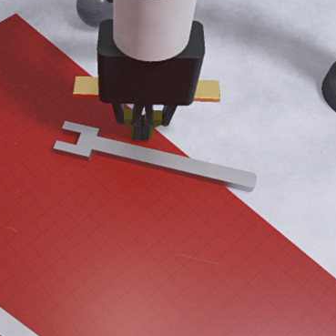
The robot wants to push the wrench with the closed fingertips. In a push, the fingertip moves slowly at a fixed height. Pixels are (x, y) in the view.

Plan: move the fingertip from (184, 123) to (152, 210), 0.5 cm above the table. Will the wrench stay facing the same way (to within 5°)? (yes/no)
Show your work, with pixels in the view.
In the view, it goes mostly down.
The center of mass is at (143, 156).
The push's line passes right of the center of mass.
Pushing down, right of the center of mass, turns it clockwise.
Answer: no
